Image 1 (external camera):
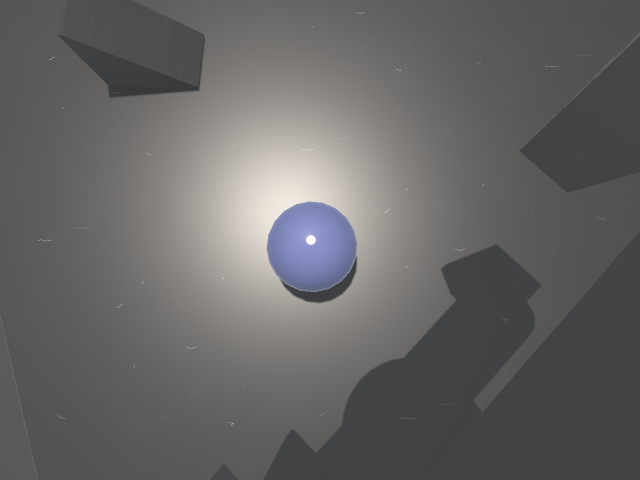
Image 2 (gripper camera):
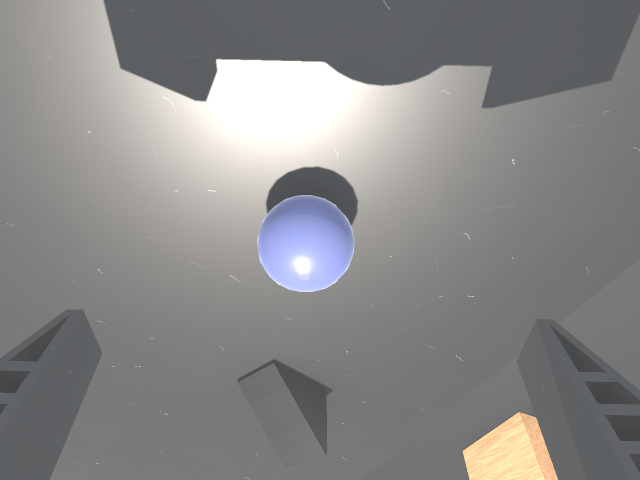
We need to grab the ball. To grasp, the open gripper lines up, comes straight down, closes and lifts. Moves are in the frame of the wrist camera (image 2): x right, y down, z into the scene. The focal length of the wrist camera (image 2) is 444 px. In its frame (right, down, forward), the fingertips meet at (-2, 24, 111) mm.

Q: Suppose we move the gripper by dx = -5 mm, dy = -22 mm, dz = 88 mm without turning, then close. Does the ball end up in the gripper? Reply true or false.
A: true
